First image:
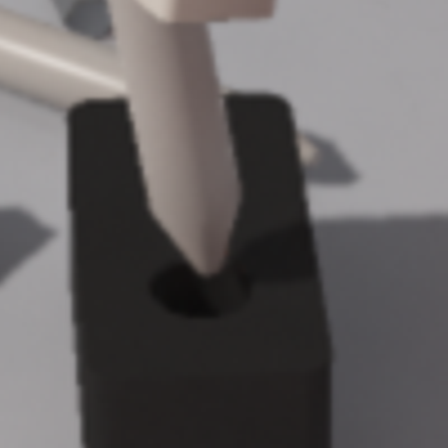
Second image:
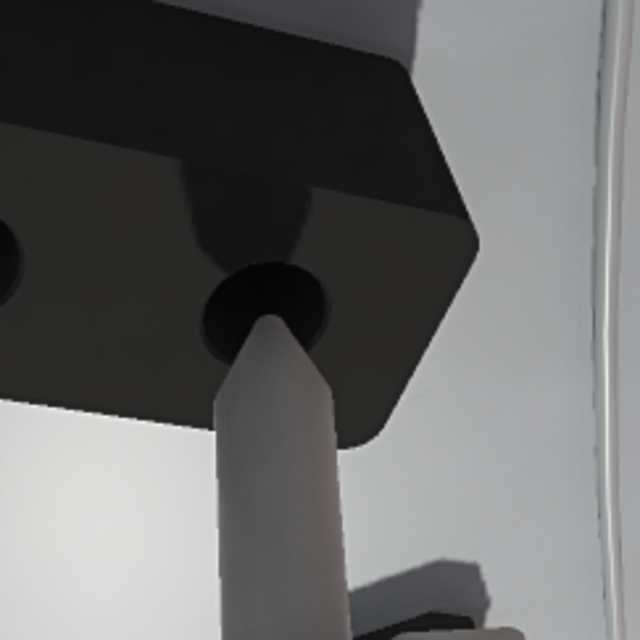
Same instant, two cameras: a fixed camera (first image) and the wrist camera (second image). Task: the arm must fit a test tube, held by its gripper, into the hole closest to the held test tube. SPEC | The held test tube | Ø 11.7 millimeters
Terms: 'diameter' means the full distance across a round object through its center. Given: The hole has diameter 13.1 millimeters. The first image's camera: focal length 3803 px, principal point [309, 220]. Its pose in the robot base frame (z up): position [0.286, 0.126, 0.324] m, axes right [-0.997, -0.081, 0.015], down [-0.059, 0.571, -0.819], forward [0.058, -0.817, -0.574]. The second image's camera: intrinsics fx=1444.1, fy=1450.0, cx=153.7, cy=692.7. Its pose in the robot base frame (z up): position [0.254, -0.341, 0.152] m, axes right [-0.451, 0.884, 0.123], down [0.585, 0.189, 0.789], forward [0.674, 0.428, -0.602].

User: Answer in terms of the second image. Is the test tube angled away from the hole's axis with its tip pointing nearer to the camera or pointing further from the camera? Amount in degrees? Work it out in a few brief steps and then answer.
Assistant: Tip at [269, 325]
30 mm back along its center line: [282, 564]
If it were straight, that would be at [325, 535]
The difference has a component of 20.5 px further from the camera
At about 7.22 px/mm, that's 20.5 / 7.22 = 2.8 mm
Its tail end leans asin(2.8 / 30) = 5° that way, so its tip points nearer to the camera
Final answer: nearer, 5°

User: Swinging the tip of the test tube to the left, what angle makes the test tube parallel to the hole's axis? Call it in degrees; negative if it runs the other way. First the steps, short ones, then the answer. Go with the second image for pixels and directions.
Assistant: Tip at [269, 325]
30 mm back along its center line: [282, 564]
If it were straight, that would be at [325, 535]
The difference has a component of 50.3 px to the left
At about 10.95 px/mm, that's 50.3 / 10.95 = 4.6 mm
Its tail end leans asin(4.6 / 30) = 9° that way, so its tip points to the right
Final answer: 9
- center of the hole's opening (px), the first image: [202, 286]
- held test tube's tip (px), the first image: [209, 268]
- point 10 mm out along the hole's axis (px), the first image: [202, 223]
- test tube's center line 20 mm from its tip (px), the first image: [183, 137]
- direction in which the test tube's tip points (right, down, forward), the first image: [0.15, 0.84, 0.51]
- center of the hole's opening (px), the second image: [265, 317]
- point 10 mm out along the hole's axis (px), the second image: [282, 380]
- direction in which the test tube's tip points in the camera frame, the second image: [0.00, -0.87, 0.50]
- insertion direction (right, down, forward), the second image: [-0.12, -0.79, 0.60]
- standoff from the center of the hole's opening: 2.5 mm
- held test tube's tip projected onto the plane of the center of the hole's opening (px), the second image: [265, 309]
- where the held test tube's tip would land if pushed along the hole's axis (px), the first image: [209, 284]

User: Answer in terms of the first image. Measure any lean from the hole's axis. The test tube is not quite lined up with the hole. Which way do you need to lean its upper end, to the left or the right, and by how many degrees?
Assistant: To the right, 10°

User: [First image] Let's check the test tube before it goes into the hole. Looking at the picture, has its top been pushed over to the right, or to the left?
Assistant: Left
